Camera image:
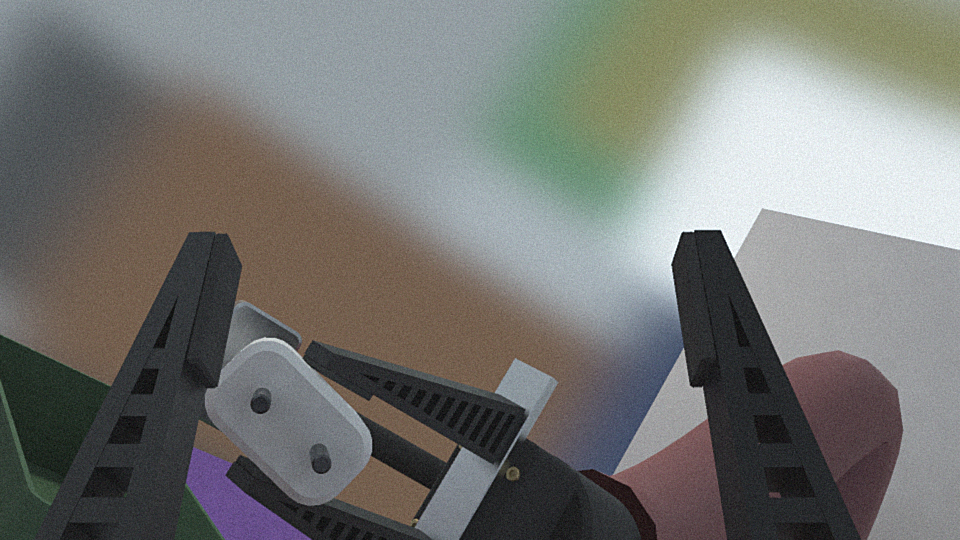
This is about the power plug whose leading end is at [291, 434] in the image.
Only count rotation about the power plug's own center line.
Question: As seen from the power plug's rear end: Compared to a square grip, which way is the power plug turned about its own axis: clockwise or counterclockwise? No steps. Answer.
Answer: Counterclockwise
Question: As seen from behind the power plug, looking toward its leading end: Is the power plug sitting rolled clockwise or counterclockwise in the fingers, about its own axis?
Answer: Counterclockwise
